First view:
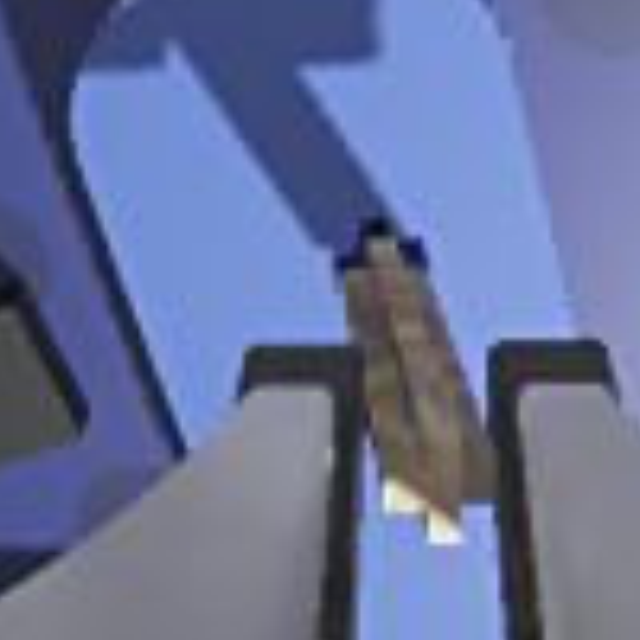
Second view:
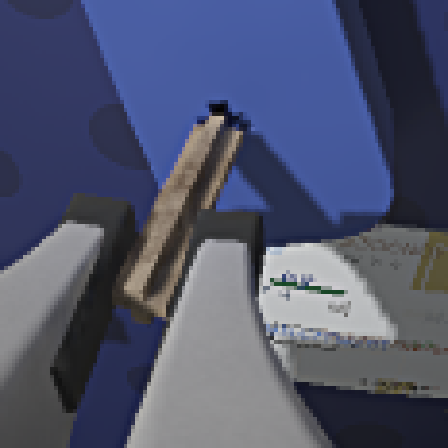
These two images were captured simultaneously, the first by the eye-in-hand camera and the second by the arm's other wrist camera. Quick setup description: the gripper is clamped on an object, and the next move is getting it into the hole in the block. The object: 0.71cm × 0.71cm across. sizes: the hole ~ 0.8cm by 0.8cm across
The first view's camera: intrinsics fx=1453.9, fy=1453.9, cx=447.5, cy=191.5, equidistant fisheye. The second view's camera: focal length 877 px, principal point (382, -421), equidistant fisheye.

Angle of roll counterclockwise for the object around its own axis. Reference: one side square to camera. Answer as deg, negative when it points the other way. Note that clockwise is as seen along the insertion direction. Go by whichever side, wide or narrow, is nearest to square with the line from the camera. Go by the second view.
+22

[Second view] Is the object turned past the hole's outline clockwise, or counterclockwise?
clockwise

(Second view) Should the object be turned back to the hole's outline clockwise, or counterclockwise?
counterclockwise

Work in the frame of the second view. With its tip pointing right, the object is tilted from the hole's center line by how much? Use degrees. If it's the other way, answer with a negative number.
+5

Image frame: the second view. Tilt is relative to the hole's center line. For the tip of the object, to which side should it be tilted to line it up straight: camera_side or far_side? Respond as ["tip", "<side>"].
["tip", "far_side"]

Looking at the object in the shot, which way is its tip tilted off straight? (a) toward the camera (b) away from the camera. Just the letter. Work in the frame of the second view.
a

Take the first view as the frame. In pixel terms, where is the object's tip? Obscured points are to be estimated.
(383, 280)

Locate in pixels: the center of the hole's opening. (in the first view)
(379, 265)

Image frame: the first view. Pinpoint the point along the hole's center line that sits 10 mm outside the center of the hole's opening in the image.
(377, 320)

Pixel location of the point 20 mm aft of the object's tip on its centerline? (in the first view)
(412, 384)

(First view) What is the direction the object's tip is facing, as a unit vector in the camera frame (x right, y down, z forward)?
[-0.14, -0.30, 0.94]

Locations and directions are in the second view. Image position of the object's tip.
(219, 133)

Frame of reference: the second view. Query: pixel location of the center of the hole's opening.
(224, 123)

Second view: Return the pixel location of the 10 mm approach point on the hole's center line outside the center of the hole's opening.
(212, 162)

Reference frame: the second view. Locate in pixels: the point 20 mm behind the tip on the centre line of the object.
(176, 224)

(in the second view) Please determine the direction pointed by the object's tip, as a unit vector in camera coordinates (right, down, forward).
[0.12, -0.08, 0.99]

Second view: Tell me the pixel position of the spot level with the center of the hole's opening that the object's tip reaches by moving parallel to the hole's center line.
(222, 123)

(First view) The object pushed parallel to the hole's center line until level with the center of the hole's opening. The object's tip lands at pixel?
(383, 266)

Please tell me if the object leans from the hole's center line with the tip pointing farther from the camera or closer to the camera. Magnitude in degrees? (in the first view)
5° farther

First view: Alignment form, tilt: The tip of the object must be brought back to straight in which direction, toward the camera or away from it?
The tip must be brought back 5° toward the camera.
